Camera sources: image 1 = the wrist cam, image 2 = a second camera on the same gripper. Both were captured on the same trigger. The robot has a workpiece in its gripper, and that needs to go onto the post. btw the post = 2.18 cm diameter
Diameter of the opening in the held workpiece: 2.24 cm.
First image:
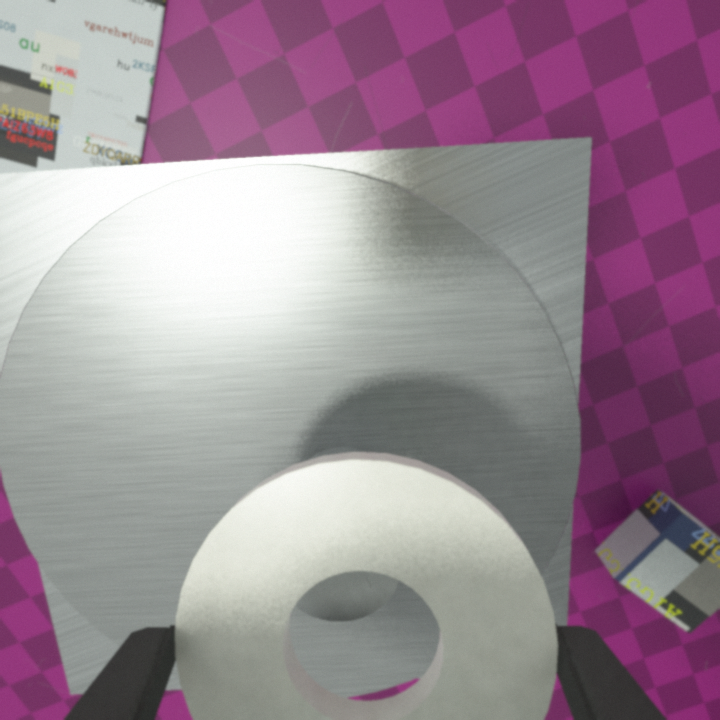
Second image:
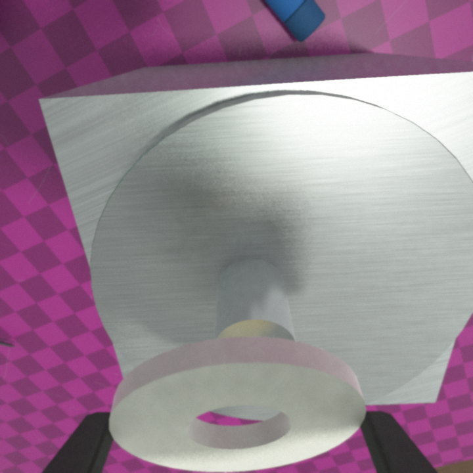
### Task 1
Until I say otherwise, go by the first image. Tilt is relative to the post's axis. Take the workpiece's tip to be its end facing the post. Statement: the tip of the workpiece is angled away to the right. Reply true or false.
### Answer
true

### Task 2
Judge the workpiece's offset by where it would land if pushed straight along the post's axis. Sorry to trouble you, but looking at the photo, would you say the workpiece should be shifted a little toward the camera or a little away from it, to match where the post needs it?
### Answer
away

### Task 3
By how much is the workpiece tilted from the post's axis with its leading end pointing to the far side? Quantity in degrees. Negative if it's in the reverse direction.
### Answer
12

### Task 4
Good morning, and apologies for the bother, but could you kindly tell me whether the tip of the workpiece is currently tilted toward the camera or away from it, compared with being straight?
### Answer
Away

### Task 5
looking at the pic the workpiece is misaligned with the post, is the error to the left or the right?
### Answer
to the right
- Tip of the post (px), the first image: [338, 569]
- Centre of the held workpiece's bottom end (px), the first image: [364, 628]
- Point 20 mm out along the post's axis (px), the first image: [332, 660]
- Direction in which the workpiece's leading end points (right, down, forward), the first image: [0.06, -0.06, 1.00]
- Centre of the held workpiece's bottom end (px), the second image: [237, 404]
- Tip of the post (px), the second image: [254, 351]
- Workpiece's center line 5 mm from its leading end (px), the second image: [239, 428]
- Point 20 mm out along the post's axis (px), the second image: [259, 424]
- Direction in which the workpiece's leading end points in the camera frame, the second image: [-0.05, -0.65, 0.76]
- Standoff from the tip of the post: 14.9 mm
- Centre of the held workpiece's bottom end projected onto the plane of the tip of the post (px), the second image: [237, 353]
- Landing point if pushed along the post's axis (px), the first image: [363, 565]
